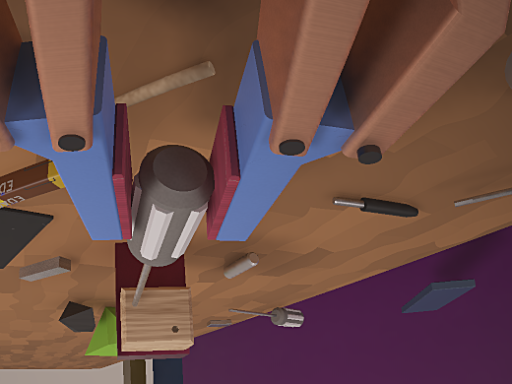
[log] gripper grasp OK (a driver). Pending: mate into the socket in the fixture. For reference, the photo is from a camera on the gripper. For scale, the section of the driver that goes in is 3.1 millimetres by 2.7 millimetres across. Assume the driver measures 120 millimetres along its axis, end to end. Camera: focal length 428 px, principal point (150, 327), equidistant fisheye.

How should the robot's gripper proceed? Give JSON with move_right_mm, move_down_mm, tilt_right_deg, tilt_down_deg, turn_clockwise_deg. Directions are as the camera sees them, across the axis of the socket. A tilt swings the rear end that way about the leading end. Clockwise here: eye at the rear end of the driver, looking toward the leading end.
{"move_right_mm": 20.5, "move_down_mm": 12.4, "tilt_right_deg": -2, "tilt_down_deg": 4, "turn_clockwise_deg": -2}
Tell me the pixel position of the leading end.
(134, 304)
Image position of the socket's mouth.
(175, 329)
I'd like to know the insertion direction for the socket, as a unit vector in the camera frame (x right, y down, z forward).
[-0.09, 0.16, 0.98]
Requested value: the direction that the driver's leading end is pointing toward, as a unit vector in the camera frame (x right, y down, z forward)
[-0.13, 0.22, 0.97]
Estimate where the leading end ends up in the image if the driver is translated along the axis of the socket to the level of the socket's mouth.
(134, 304)
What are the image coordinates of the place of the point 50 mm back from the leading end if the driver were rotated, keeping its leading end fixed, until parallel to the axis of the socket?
(141, 277)
